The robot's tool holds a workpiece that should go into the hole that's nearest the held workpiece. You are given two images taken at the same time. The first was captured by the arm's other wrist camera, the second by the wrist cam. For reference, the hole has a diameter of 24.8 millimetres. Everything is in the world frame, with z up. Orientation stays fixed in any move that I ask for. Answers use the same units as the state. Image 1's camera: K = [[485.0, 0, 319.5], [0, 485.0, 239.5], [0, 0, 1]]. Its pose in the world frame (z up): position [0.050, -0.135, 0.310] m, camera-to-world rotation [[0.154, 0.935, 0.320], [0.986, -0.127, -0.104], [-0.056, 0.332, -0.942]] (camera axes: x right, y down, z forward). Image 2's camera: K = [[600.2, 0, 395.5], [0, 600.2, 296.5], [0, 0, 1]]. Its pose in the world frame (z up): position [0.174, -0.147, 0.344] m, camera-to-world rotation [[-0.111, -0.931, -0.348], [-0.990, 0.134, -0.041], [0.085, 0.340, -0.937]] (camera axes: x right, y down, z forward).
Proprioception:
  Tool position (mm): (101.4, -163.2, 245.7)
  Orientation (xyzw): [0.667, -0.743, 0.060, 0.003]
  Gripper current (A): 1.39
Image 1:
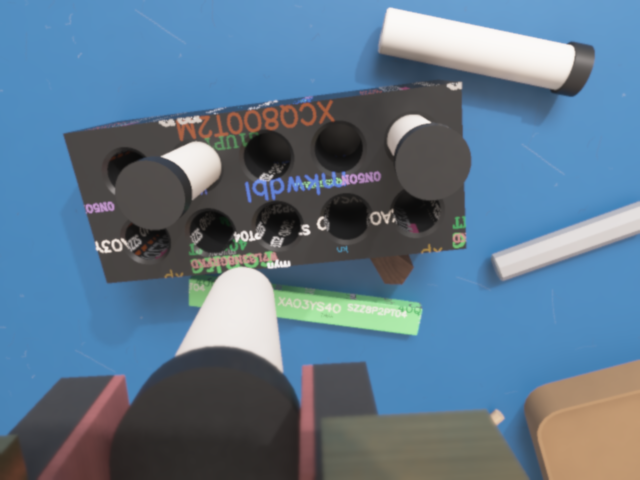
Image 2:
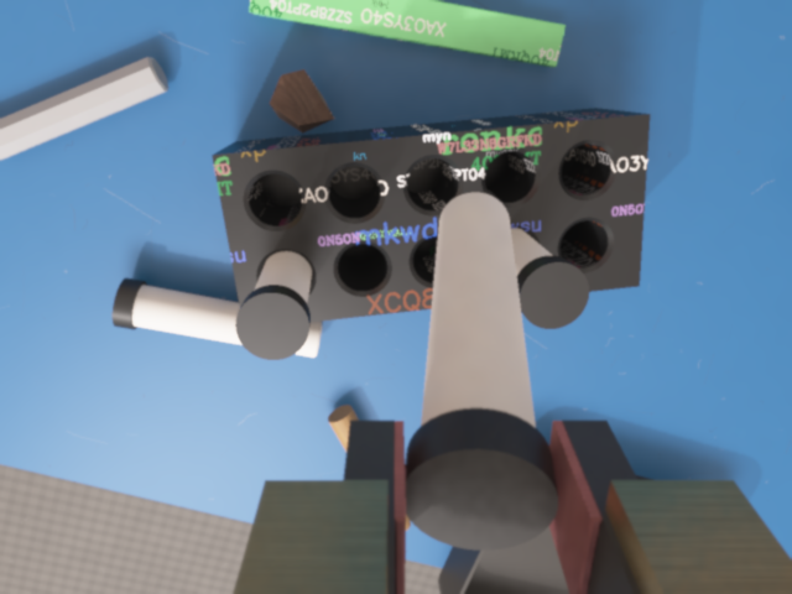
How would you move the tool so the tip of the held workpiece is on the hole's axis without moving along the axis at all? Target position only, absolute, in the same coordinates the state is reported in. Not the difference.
(100.4, -161.4, 245.7)

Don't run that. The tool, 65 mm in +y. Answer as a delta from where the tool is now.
(0.0, 65.0, 0.0)
